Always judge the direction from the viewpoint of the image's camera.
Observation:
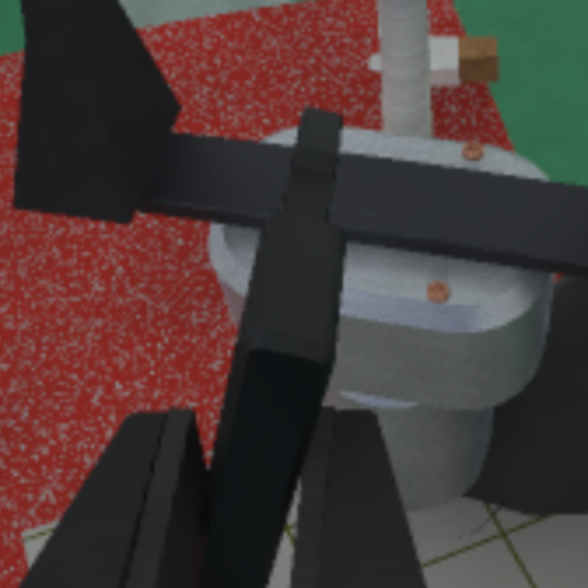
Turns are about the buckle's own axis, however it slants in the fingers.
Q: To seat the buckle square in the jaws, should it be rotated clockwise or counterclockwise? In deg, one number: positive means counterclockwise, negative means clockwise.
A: 17
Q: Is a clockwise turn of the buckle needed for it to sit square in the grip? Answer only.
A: No
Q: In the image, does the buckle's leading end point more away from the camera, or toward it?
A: Away
